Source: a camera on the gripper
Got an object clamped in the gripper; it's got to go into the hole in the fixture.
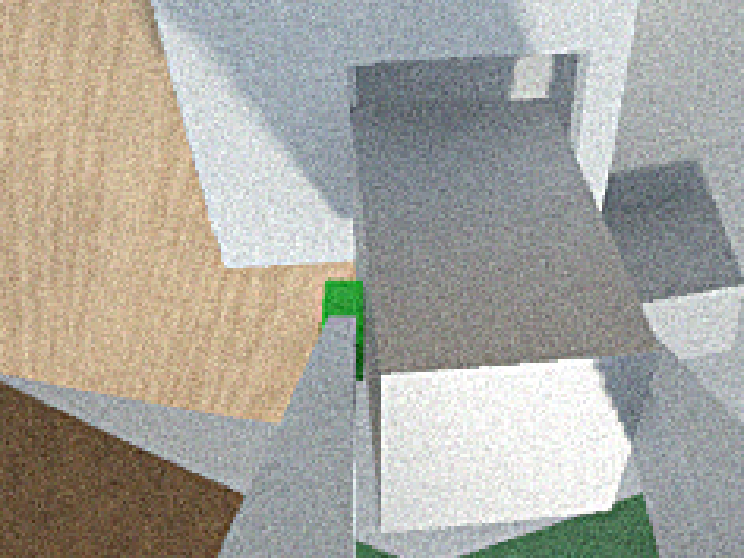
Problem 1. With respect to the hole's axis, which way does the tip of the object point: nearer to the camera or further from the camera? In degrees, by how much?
10° further
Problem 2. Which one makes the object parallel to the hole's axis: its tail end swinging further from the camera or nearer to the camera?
further
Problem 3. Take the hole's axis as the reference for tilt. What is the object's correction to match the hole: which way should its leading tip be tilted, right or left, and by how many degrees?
Right, 4 degrees
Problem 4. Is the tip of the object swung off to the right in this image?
No.
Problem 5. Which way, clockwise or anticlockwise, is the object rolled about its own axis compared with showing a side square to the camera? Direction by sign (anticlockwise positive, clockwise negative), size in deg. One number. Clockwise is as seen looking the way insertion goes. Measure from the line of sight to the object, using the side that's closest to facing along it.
-14
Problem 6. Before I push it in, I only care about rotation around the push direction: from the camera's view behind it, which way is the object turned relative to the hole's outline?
Clockwise
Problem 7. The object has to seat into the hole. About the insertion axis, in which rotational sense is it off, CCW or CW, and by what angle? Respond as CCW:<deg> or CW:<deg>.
CW:3
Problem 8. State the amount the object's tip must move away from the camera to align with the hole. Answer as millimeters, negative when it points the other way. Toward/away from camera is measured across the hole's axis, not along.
-6.1
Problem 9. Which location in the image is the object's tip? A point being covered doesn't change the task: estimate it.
(447, 182)
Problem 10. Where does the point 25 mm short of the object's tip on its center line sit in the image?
(464, 251)
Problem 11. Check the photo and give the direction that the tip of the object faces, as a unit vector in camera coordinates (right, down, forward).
[-0.07, -0.61, 0.79]
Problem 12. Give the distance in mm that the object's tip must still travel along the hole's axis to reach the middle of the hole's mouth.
5.0 mm
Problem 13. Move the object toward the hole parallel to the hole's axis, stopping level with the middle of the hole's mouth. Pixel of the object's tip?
(445, 167)
